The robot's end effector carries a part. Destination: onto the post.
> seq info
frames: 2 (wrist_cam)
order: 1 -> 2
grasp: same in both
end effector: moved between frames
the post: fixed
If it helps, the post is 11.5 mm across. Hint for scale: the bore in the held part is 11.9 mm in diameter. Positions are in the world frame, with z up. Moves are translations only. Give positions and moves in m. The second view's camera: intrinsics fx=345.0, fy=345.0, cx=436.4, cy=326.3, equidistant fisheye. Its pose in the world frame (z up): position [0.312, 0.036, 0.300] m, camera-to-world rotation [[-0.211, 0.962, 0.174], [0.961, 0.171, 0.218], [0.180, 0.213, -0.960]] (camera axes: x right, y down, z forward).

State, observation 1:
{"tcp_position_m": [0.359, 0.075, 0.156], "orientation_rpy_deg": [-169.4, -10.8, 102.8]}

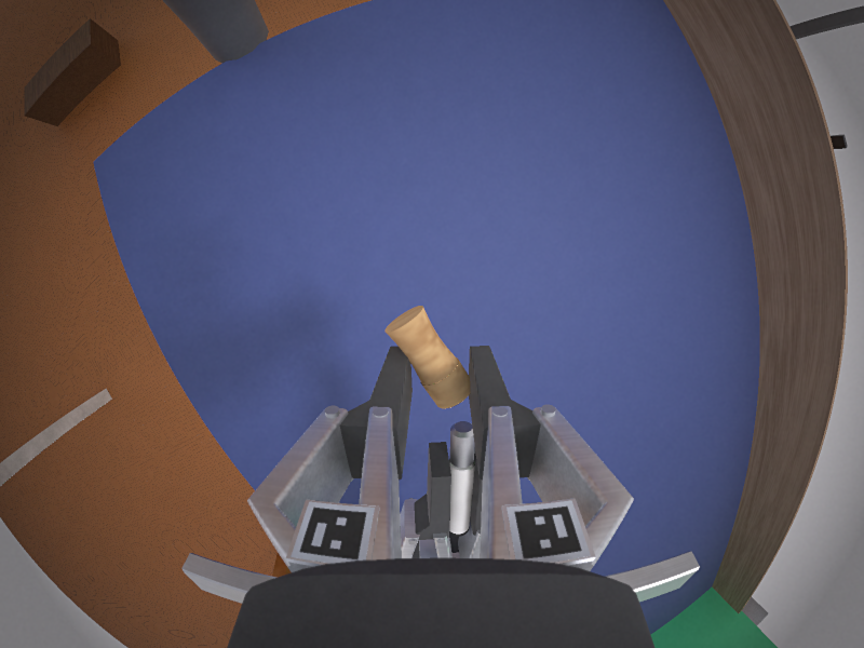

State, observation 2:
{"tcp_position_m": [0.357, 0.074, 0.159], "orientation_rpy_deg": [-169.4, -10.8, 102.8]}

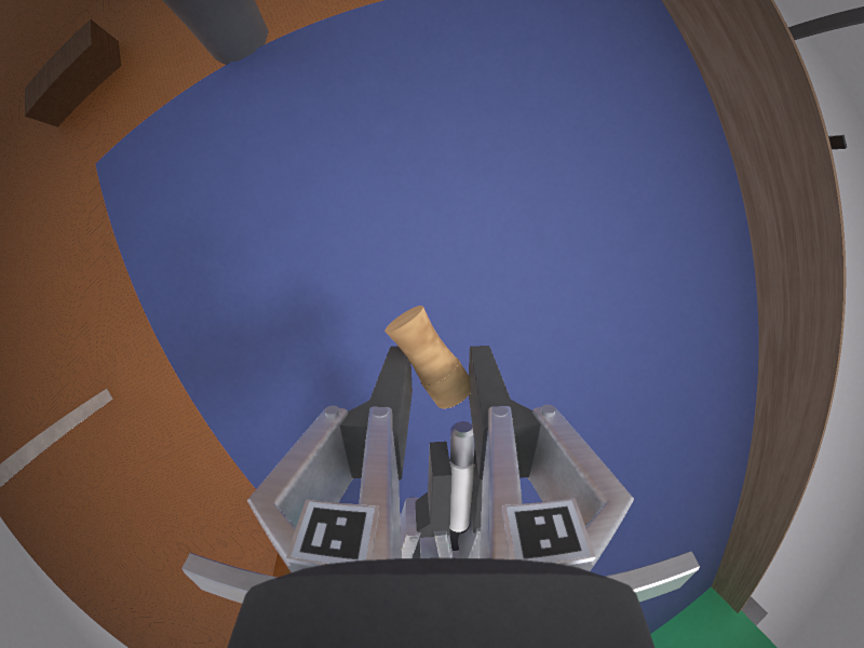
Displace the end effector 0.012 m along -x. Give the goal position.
[0.345, 0.074, 0.159]
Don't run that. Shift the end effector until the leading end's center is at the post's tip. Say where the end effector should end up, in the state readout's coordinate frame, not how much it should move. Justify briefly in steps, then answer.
Now at [0.357, 0.074, 0.159]
Move by [0.015, 0.008, 0.000]
x: 0.357 + 0.015 = 0.372
y: 0.074 + 0.008 = 0.082
z: 0.159 + 0.000 = 0.159
So: [0.372, 0.082, 0.159]
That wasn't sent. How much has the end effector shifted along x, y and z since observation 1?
[-0.002, -0.001, 0.003]
